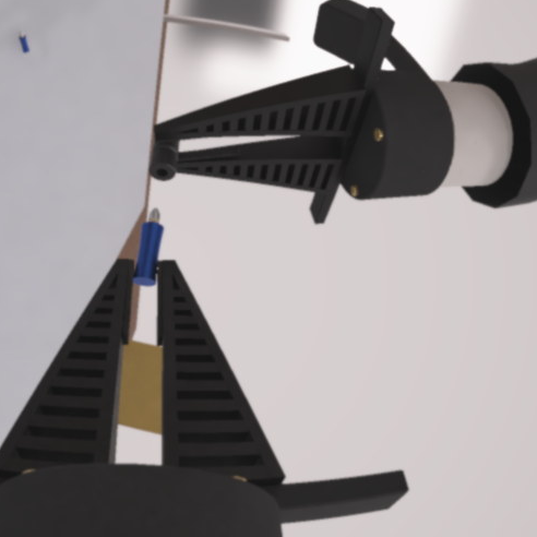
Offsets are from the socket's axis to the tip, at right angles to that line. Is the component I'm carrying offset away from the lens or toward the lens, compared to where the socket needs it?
It's offset toward the lens.
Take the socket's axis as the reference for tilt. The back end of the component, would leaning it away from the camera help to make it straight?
No
